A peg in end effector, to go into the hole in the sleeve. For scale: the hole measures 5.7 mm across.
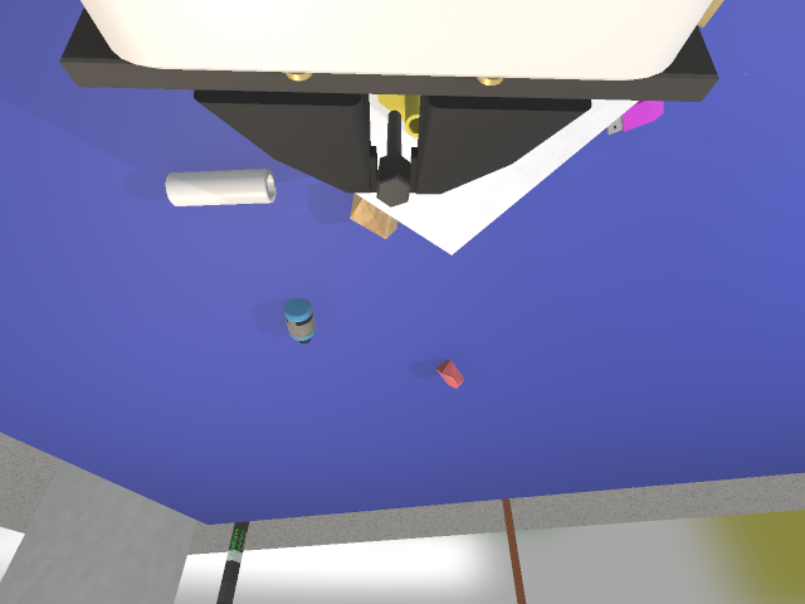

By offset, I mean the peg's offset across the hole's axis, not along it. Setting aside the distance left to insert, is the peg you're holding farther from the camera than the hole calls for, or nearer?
Nearer

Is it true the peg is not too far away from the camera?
Yes

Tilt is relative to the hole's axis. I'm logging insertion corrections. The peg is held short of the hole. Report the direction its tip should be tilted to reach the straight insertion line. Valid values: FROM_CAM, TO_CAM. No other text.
TO_CAM

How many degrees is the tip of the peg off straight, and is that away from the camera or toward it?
2°, away from the camera

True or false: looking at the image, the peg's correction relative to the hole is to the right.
True

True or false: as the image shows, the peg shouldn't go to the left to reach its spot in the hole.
True

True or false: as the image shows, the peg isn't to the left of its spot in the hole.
False
